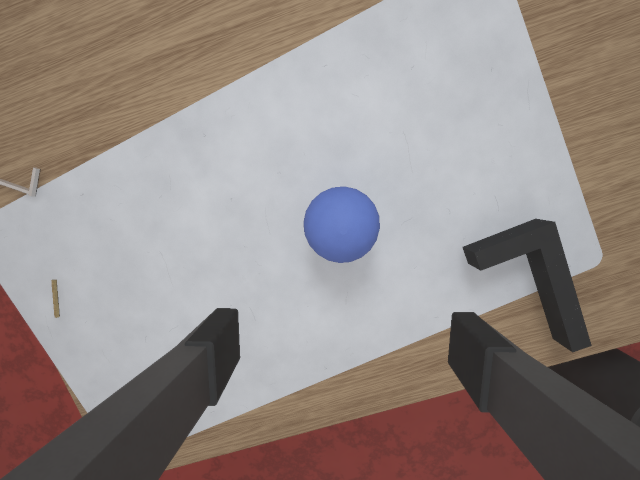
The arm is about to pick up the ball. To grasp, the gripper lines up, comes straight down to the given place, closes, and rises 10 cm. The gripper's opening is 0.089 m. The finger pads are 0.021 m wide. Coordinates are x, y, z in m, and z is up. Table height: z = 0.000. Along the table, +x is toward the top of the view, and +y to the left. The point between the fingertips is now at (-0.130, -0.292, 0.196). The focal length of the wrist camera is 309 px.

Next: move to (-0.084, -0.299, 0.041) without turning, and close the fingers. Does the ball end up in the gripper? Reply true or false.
true

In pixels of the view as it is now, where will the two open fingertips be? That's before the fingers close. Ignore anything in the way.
(293, 204) and (393, 204)

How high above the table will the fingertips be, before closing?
0.041 m

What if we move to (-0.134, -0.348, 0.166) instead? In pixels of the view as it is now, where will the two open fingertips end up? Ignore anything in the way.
(362, 315) and (536, 318)

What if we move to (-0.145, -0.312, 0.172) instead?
(292, 339) and (468, 343)

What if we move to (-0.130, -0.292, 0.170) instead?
(254, 310) and (429, 312)

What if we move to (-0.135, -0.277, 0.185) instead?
(214, 331) and (405, 334)
